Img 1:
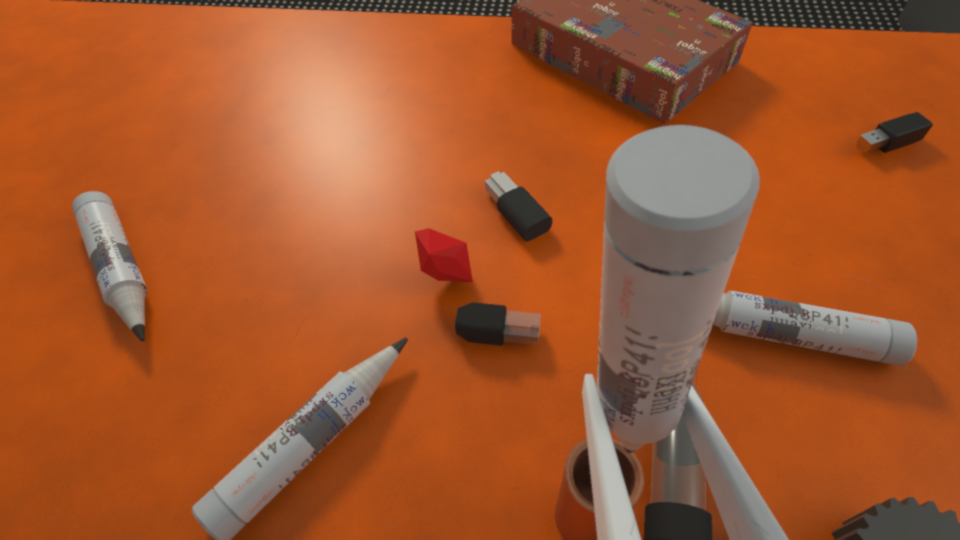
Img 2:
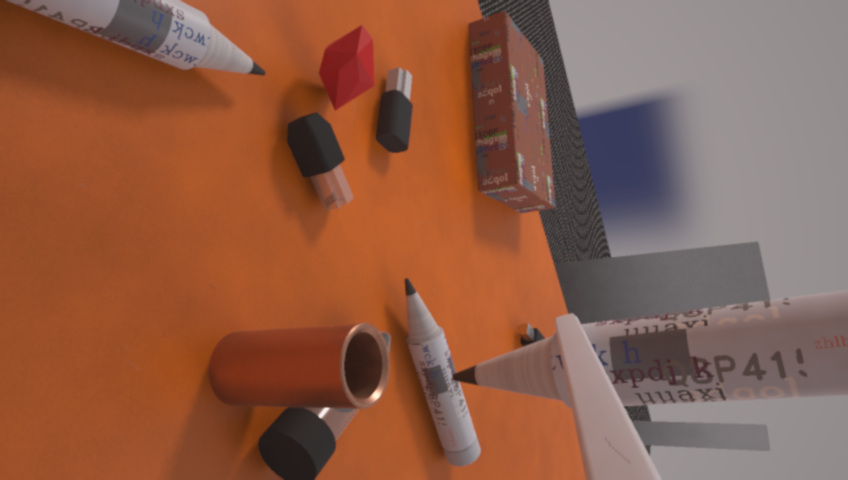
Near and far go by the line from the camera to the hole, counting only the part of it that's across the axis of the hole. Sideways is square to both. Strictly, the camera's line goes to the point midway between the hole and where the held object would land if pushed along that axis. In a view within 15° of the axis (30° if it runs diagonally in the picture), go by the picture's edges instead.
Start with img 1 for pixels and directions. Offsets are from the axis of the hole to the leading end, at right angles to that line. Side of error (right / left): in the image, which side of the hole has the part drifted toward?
Right
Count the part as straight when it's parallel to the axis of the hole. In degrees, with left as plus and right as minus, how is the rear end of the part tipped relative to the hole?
+5°
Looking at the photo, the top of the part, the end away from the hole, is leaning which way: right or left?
left
